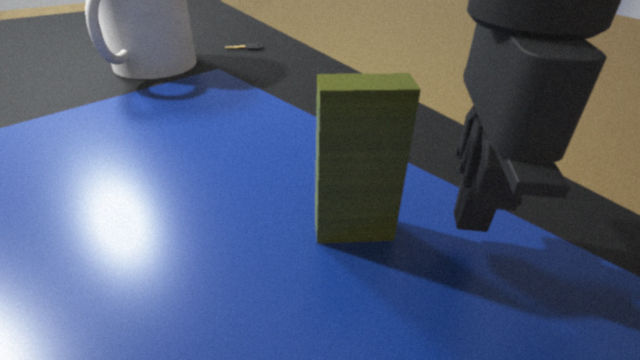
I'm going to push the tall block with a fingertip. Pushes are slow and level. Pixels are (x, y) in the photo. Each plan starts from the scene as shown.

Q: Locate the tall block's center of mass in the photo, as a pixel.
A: (359, 165)

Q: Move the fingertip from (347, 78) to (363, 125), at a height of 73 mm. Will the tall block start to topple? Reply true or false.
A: true

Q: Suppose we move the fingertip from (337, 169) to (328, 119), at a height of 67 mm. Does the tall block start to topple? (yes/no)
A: yes
